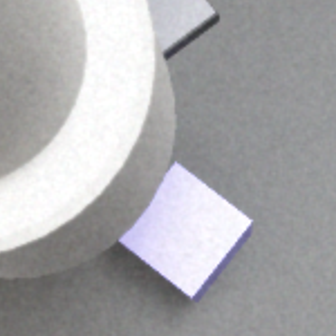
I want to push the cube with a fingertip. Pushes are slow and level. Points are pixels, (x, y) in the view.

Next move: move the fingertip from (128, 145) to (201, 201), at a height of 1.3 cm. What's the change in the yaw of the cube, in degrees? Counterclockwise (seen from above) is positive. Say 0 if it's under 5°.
-28
